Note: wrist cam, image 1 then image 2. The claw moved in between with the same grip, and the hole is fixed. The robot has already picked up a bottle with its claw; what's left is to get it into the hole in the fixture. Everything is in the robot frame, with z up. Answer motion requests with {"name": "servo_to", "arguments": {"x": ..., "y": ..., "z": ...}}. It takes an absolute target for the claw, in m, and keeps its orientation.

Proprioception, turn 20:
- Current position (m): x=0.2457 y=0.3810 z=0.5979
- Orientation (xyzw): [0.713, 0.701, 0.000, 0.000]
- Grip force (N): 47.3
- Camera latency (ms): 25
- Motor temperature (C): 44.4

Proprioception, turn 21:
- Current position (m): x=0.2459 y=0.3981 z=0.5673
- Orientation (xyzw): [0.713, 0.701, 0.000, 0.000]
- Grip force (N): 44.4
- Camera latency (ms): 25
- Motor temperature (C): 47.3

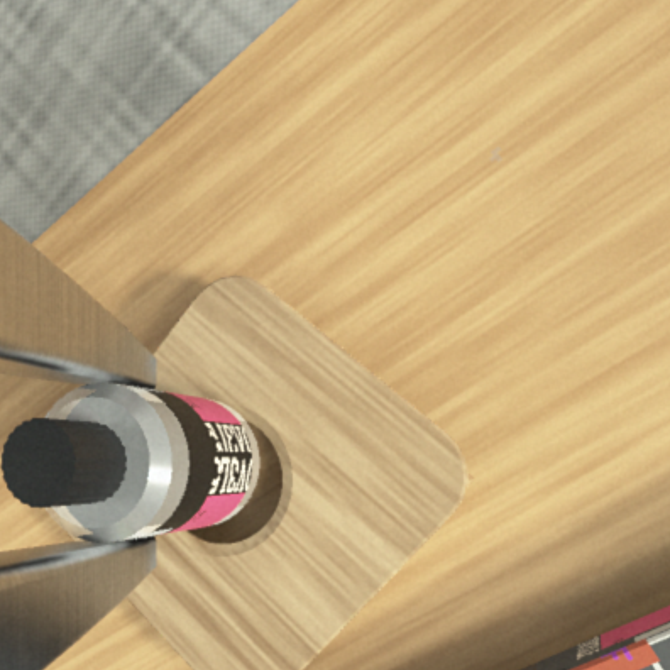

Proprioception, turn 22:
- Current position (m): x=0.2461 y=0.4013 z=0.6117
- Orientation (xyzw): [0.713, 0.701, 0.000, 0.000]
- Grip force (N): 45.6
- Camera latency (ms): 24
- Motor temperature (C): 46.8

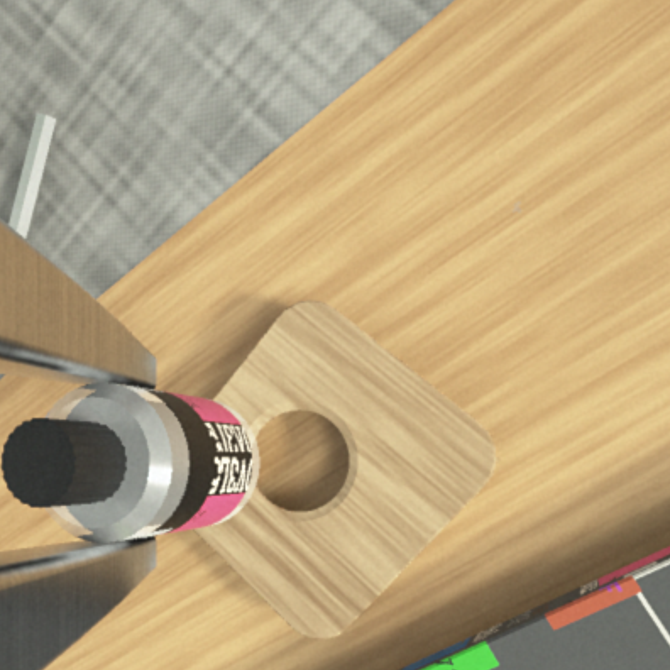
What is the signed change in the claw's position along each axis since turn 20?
x=0.0004 y=0.0203 z=0.0138
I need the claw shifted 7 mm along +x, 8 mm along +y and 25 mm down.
{"name": "servo_to", "arguments": {"x": 0.2531, "y": 0.4093, "z": 0.5867}}
